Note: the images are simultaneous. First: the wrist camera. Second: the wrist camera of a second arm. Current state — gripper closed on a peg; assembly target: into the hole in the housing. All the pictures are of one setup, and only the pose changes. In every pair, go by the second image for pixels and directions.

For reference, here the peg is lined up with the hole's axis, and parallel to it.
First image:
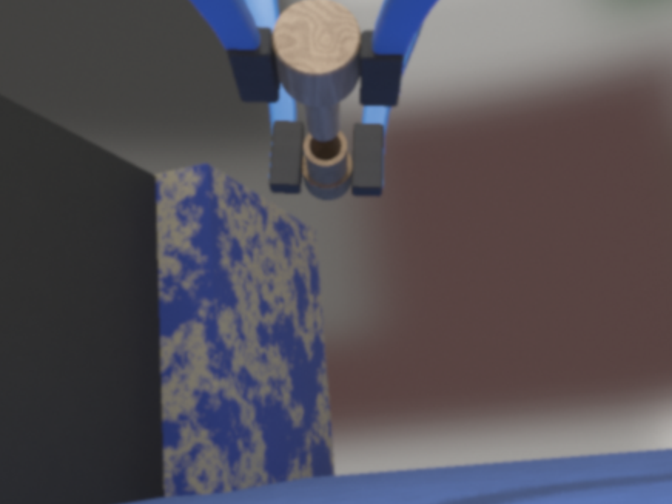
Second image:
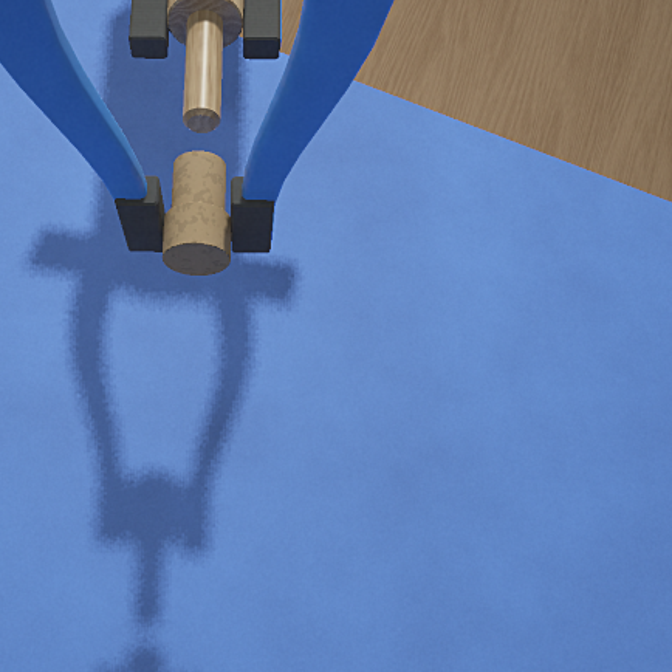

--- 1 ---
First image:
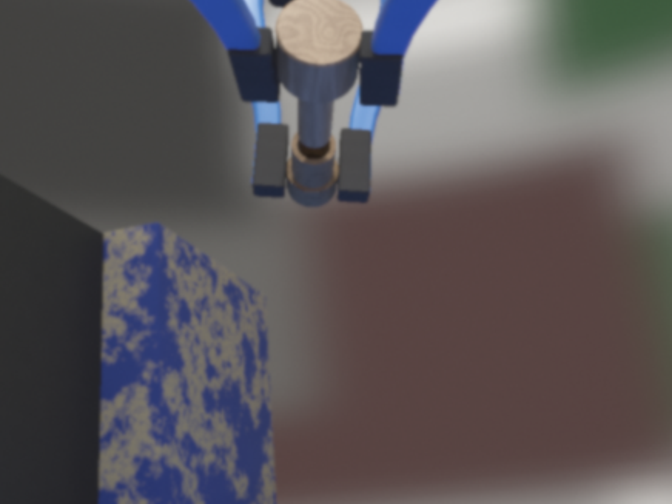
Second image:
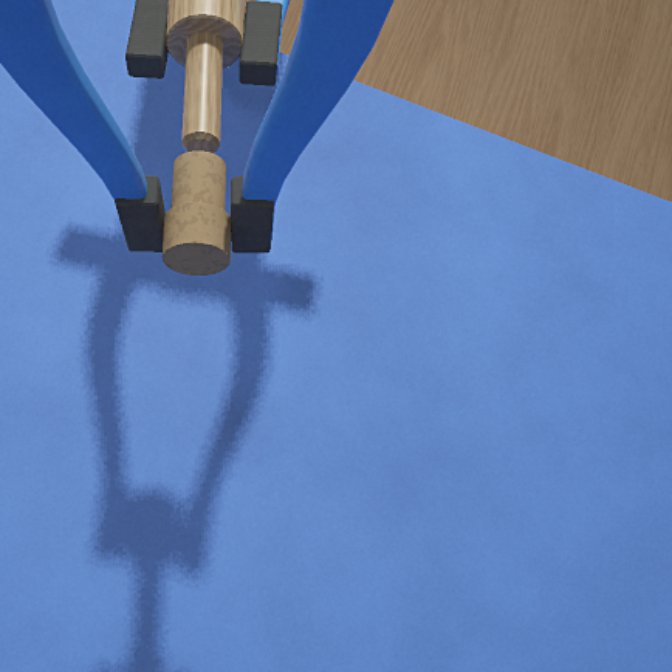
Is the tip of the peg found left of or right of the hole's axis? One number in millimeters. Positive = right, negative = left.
0
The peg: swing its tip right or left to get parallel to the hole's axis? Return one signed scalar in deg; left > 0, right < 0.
0
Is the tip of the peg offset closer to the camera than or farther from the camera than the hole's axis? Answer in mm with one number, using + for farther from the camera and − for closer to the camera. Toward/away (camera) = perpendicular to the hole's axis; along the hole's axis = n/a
0
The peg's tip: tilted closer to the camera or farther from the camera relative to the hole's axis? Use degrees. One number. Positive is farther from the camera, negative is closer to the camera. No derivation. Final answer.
0
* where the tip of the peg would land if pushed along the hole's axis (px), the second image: [200, 167]
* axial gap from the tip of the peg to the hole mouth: 5 mm

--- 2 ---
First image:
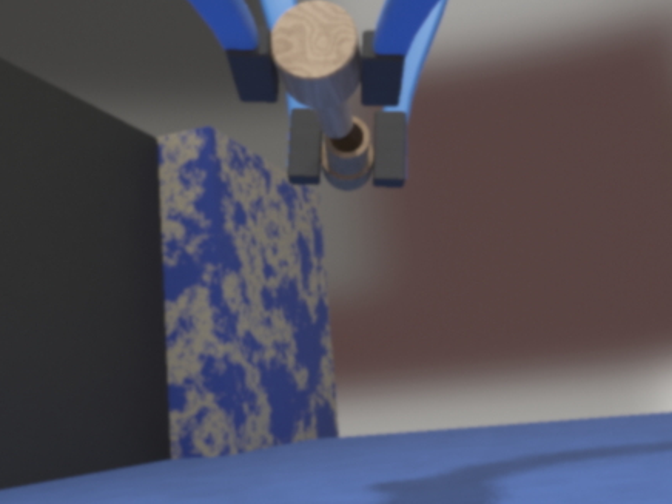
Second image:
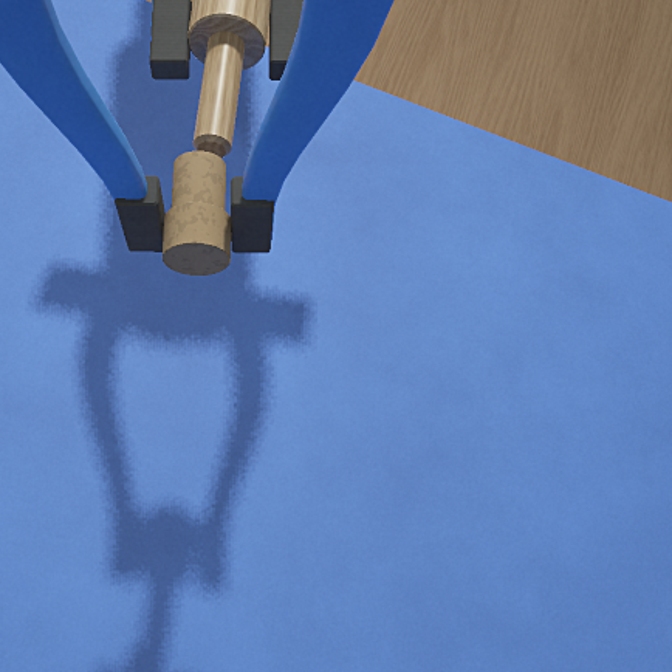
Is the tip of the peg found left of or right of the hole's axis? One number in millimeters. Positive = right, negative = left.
+3
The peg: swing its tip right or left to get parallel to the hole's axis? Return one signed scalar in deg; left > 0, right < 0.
-5
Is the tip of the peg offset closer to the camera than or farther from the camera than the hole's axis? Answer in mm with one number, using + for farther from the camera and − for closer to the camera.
-3
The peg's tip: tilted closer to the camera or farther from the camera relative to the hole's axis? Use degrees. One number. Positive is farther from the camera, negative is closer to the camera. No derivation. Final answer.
+1
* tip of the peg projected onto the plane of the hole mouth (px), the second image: [211, 161]
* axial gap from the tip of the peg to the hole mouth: 3 mm

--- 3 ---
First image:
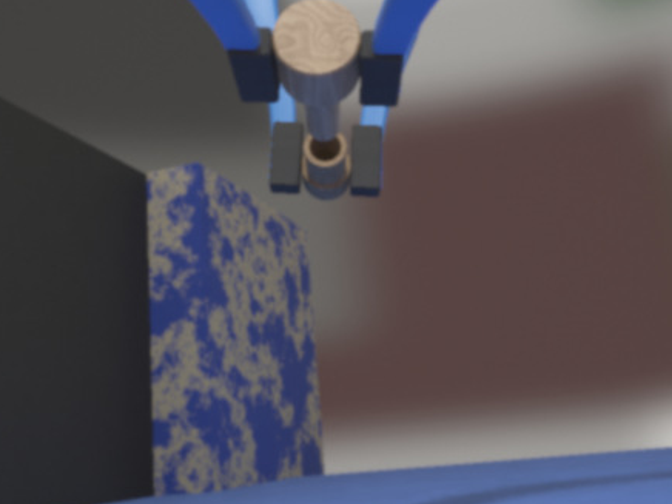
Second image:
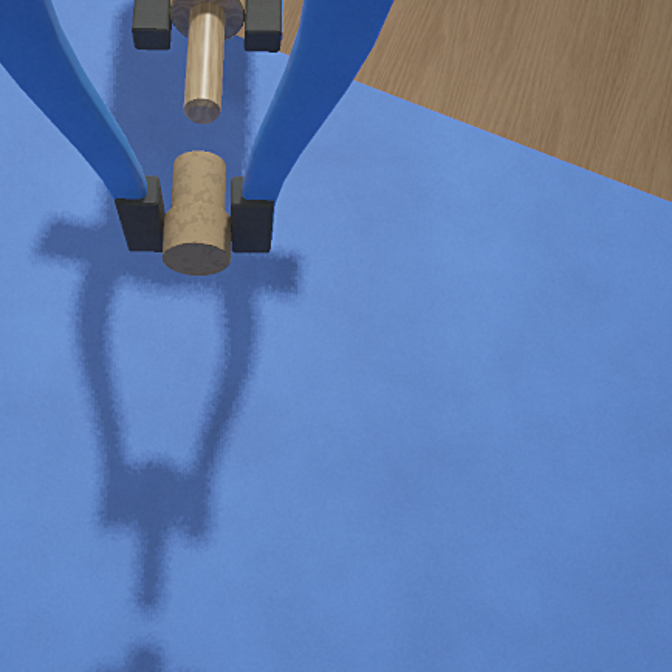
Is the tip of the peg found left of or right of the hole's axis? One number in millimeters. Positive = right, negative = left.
0
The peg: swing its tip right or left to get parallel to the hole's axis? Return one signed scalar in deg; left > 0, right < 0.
-1
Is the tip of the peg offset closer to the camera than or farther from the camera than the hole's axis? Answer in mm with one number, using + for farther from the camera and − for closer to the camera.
+1
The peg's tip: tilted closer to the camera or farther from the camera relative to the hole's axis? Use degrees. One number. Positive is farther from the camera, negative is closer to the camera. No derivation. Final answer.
0
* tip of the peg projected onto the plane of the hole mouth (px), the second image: [199, 170]
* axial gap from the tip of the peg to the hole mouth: 16 mm
